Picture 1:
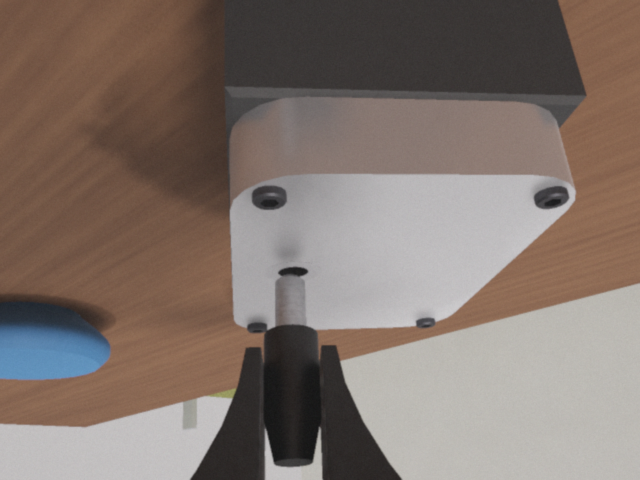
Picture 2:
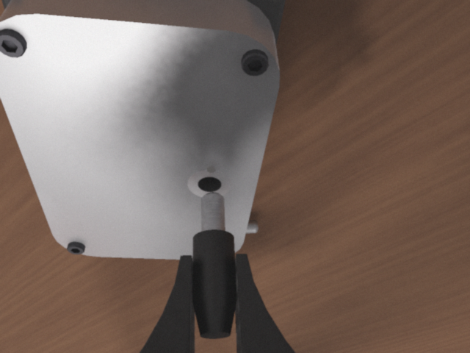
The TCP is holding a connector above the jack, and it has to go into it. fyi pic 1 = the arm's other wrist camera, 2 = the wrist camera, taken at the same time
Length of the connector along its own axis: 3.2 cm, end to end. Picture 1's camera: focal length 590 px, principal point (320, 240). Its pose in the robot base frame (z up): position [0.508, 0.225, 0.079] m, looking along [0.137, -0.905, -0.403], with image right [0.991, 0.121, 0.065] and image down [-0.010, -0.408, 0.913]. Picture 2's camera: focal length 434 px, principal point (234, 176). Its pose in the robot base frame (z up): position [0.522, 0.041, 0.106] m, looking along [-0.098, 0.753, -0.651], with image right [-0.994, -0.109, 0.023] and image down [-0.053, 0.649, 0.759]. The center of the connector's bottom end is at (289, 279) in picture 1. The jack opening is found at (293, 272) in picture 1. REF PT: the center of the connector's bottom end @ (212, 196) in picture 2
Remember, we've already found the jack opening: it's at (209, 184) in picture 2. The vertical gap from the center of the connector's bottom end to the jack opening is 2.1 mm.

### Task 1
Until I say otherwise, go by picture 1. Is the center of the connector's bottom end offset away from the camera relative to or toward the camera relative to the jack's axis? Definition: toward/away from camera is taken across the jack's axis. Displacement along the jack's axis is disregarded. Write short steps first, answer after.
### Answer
Picture 1: leading end at (289, 279), jack at (293, 272)
Picture 2: leading end at (212, 196), jack at (209, 184)
Let g be the gap along the axis, d the offset away from picture 1's camera, and s the offset to the right in picture 1
s ≈ -0.7 mm
In picture 1 it looks 1.3 mm out along the axis: 0.93 g + 0.36 d = 1.3
In picture 2 it looks 2.8 mm out along the axis: 0.77 g - 0.64 d + 0.03 s = 2.8
Solving: g = 2.1 mm, d = -1.9 mm
Final answer: Toward
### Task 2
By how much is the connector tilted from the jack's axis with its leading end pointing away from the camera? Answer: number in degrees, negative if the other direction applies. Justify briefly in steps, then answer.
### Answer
If it were straight, the connector would be seen about 70° from end-on
It's seen about 62° from end-on
Its back end leans 70 - 62 = 8° toward the camera, so its leading end points away from the camera
Final answer: 8
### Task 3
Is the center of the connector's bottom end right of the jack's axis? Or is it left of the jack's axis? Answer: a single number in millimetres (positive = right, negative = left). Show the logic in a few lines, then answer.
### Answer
Leading end at (289, 279), jack at (293, 272)
Gap along the axis ≈ 2.1 mm
Pushed straight in, it lands at (289, 268)
Its miss has a component of 3.7 px left
Scale that way ≈ 5.39 px/mm
Offset = 3.7 / 5.39 = 0.7 mm
Final answer: -0.7
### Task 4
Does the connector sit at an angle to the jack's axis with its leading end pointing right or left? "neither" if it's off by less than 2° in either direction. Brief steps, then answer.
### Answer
Leading end at (289, 279)
30 mm back along its center line: (293, 449)
If it were straight, that would be at (298, 453)
The difference has a component of 4.4 px left
At about 6.3 px/mm, that's 4.4 / 6.3 = 0.7 mm
Its back end leans asin(0.7 / 30) = 1° that way, so its leading end points right
Final answer: neither
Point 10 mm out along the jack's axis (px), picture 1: (295, 323)
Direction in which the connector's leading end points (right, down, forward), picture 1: [-0.04, -0.85, 0.53]
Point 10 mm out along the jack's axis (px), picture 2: (209, 218)
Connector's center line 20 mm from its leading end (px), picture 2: (214, 277)
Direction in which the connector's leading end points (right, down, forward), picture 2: [-0.04, -0.85, 0.53]
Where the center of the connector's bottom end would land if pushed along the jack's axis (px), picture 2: (212, 189)
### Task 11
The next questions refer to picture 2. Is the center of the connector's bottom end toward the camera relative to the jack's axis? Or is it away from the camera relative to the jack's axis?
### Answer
Away
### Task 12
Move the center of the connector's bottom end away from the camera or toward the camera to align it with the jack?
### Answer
Toward
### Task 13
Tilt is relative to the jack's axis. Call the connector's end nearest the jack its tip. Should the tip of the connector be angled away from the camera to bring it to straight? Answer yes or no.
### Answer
yes
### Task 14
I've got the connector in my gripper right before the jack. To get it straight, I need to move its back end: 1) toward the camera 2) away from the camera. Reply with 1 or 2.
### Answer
1
